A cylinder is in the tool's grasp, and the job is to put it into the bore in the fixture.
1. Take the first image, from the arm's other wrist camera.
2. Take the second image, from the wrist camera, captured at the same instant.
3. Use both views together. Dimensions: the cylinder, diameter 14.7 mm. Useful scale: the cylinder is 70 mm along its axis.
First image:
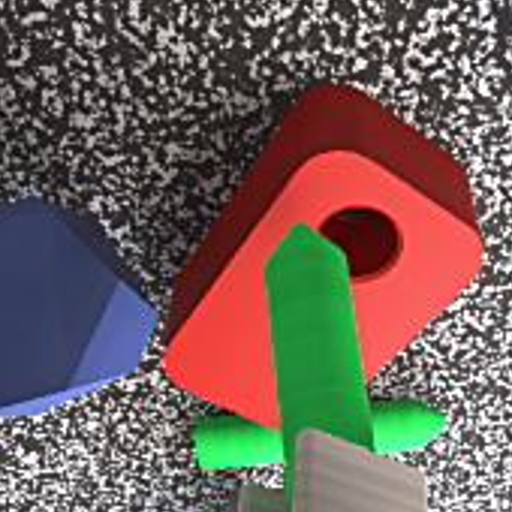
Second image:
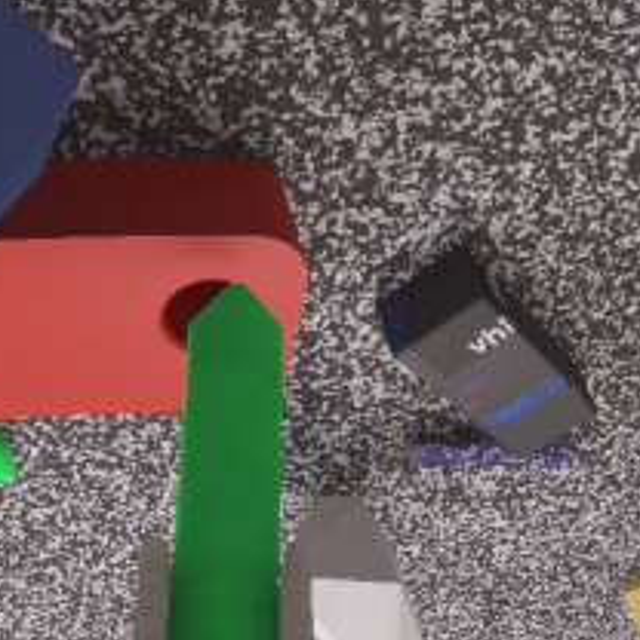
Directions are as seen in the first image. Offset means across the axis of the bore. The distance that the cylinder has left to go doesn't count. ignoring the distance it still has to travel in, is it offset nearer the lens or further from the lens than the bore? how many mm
nearer the lens, 11.0 mm

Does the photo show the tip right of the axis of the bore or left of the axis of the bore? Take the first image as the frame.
Left

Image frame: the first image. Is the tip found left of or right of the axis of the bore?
Left

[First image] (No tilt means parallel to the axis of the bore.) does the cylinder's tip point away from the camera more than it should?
no

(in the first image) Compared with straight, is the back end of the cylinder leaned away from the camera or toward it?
Away from the camera

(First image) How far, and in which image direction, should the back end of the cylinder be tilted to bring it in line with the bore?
5° to the left
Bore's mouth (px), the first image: (356, 245)
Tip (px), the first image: (300, 230)
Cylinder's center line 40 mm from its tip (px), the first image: (325, 421)
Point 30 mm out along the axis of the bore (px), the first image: (364, 350)
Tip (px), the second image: (238, 289)
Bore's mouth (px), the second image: (211, 318)
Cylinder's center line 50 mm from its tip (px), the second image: (225, 578)
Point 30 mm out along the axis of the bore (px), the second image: (228, 444)
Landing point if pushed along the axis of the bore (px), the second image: (231, 252)
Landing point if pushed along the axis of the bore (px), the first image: (300, 198)
